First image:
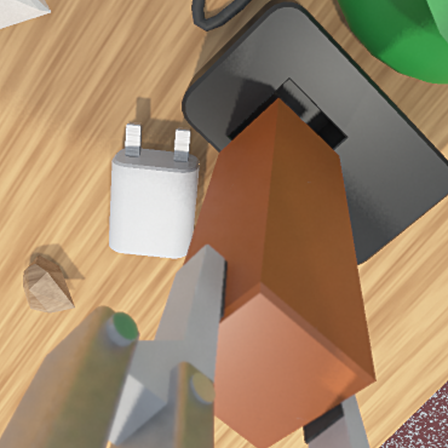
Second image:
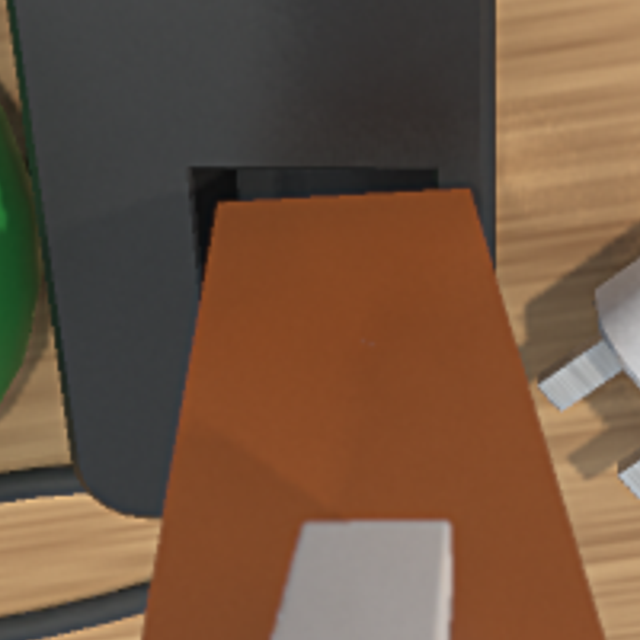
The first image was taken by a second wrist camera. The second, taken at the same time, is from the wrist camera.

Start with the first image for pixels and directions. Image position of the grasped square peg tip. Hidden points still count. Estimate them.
(278, 153)
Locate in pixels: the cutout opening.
(287, 136)
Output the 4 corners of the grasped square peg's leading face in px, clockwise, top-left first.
(223, 151), (278, 100), (334, 154), (278, 201)
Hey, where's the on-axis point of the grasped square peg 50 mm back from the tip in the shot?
(273, 223)
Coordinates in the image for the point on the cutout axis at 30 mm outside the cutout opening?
(293, 163)
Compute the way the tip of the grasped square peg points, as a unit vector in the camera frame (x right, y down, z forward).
[0.10, -0.38, 0.92]
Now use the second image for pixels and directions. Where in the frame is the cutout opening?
(318, 281)
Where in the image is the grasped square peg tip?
(352, 305)
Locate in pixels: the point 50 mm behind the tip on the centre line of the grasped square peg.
(364, 498)
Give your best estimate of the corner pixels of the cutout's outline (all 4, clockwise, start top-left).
(191, 169), (434, 171), (437, 385), (210, 384)
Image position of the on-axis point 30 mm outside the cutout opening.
(288, 379)
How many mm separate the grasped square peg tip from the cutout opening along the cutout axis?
8.2 mm
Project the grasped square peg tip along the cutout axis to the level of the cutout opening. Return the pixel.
(358, 281)
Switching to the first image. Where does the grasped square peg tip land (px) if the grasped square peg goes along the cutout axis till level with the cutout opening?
(277, 146)
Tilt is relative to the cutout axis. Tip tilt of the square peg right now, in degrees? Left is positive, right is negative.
-6°
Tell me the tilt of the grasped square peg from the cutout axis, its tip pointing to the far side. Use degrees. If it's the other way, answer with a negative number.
-5
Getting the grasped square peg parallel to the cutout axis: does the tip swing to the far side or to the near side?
far side
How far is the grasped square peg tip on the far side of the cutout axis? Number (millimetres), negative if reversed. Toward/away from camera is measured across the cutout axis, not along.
3.2
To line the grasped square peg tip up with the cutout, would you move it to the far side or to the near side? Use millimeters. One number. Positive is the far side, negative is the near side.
-3.2
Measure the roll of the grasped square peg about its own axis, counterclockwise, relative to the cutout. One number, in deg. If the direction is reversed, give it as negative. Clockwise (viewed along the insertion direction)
1
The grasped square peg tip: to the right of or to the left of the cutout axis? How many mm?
left, 4.7 mm
